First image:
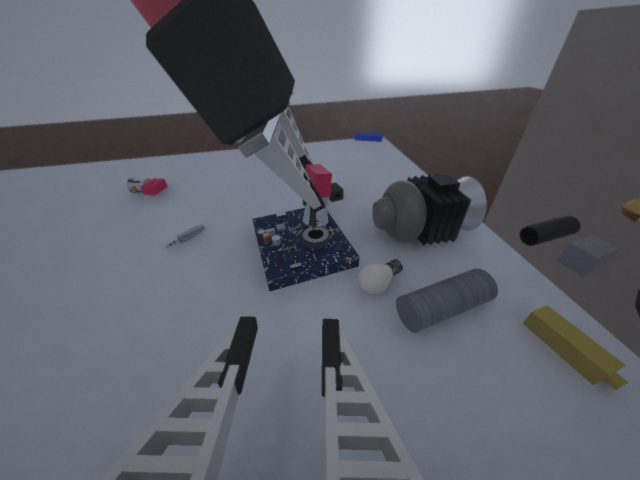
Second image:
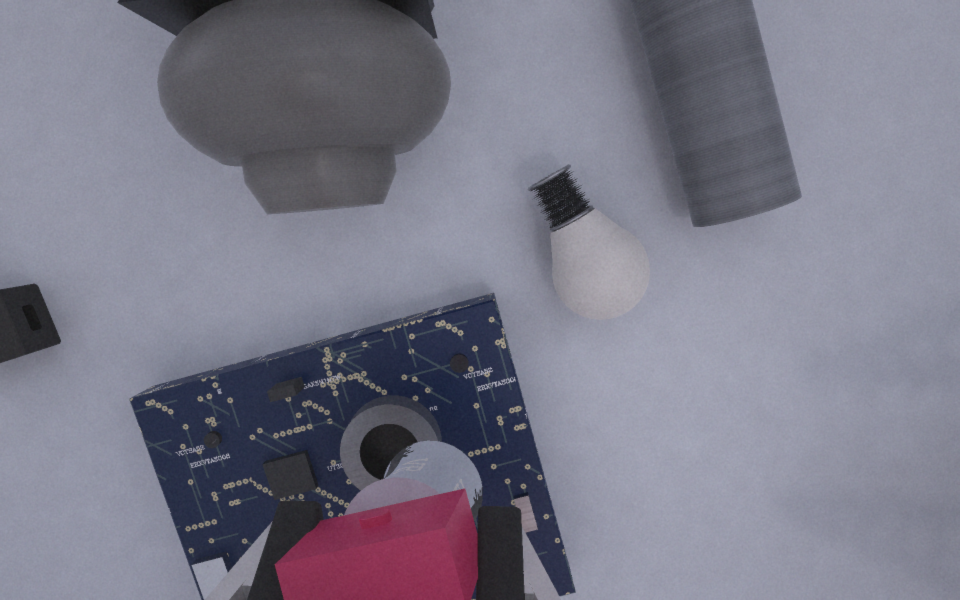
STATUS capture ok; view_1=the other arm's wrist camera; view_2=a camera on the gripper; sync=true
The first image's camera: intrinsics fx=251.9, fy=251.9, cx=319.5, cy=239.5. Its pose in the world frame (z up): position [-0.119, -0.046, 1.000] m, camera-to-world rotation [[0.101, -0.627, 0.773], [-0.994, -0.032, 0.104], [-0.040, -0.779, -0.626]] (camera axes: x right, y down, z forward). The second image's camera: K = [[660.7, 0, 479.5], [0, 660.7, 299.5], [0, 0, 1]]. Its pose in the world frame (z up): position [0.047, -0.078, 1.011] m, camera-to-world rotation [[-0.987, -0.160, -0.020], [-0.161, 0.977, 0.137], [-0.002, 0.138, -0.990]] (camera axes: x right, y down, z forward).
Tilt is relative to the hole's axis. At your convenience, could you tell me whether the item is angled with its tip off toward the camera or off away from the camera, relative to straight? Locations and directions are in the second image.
Away
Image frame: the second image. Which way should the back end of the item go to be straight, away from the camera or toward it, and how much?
Away from the camera, 4 degrees.
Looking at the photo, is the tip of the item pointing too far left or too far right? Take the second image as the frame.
It's pointing too far right.
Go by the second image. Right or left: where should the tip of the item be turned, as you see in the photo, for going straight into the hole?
left
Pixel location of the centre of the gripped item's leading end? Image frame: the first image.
(315, 227)
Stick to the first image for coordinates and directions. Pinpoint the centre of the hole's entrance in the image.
(315, 234)
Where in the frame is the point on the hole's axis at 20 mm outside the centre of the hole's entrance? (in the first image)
(314, 215)
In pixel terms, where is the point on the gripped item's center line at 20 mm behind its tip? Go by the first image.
(316, 205)
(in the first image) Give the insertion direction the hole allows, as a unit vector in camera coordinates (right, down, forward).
[0.04, 0.78, 0.63]
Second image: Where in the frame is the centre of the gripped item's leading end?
(438, 481)
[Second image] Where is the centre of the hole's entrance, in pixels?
(389, 452)
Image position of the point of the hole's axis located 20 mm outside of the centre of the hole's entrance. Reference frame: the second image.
(376, 488)
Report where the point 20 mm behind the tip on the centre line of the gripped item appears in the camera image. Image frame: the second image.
(416, 514)
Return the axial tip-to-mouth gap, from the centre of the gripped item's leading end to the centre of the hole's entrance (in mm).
16
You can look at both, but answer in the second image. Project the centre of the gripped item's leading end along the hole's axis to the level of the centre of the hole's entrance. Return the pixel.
(443, 453)
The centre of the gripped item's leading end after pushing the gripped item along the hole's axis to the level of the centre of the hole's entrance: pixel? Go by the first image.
(316, 242)
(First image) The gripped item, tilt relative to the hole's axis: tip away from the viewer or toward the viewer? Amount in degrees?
8 deg toward
